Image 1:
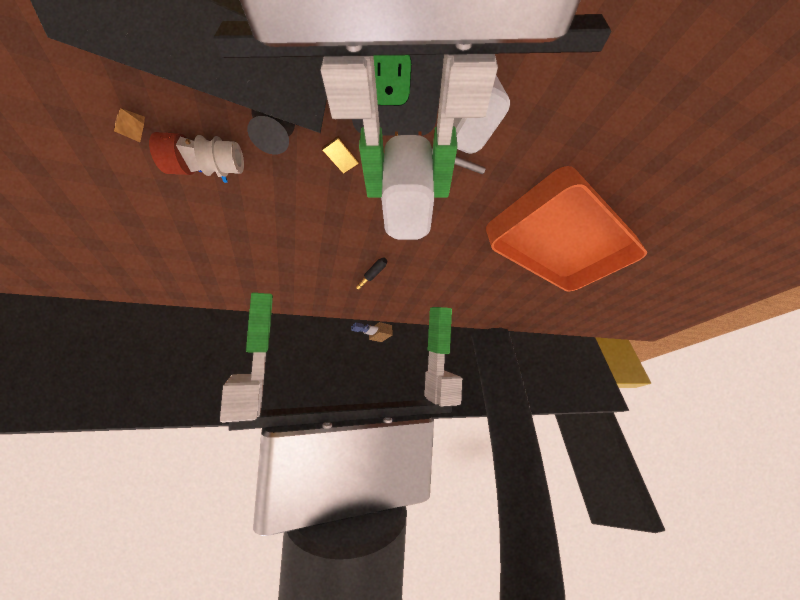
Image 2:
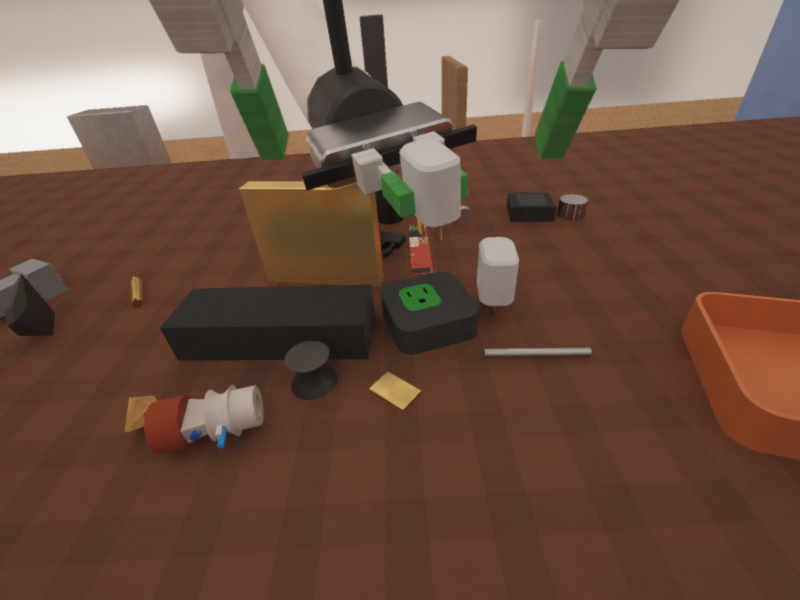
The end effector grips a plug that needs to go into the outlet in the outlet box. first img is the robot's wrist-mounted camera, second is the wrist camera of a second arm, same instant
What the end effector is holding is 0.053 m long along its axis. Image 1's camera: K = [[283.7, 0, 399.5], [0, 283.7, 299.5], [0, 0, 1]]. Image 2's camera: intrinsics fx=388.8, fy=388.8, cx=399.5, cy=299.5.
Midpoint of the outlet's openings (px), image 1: [389, 79]
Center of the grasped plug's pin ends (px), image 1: [408, 144]
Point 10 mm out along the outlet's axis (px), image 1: [390, 87]
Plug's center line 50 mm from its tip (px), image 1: [407, 213]
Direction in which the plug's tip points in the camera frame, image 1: [0.02, -0.91, 0.42]
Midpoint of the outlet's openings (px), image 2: [419, 296]
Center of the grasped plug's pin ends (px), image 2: [434, 234]
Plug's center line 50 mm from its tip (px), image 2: [428, 156]
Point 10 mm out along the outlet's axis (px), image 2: [418, 284]
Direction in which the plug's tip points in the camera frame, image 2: [0.12, 0.72, 0.69]
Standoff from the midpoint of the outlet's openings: 52.6 mm
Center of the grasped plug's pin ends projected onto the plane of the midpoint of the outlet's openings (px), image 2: [435, 302]
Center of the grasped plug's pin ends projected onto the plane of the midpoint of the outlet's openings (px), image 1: [400, 99]
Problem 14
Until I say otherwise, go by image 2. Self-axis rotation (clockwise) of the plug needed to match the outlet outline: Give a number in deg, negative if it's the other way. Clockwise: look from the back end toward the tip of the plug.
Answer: 4
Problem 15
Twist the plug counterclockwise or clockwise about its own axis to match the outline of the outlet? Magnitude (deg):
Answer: Clockwise, 4°
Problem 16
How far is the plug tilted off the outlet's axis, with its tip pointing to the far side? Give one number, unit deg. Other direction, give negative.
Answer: 8
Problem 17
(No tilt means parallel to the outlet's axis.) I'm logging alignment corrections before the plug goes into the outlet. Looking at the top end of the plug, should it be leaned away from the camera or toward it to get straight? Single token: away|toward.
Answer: away
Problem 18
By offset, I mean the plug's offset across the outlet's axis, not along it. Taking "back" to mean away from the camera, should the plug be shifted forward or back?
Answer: back
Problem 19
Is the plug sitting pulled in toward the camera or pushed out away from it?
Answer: Pulled in toward the camera, 7.6 mm.
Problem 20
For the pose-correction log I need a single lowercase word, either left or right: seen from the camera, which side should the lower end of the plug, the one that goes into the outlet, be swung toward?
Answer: left
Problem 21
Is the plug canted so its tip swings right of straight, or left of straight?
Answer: Right
